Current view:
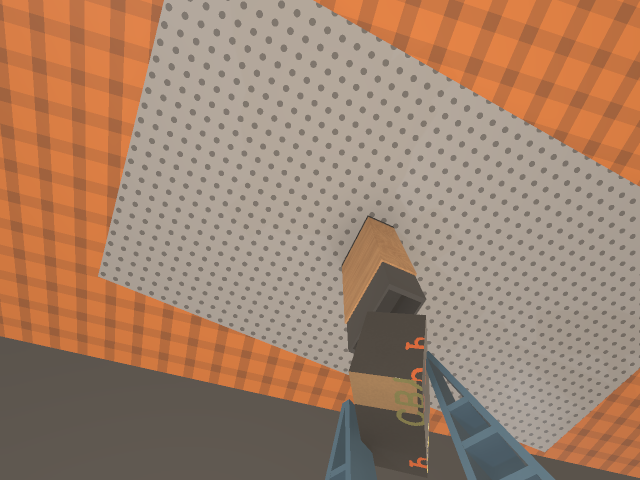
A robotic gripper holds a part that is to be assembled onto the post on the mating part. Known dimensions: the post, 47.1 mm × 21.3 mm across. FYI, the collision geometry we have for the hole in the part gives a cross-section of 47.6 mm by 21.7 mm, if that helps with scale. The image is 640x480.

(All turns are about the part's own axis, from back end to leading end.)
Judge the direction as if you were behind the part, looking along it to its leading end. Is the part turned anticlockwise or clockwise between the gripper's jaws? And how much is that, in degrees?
31° clockwise
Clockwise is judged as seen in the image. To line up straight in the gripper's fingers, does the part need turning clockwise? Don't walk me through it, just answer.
No
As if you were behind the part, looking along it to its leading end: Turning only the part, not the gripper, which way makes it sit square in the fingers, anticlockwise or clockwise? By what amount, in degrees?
31° anticlockwise
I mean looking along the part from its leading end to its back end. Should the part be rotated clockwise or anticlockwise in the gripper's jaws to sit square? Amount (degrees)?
31° clockwise
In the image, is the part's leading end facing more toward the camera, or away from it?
Away
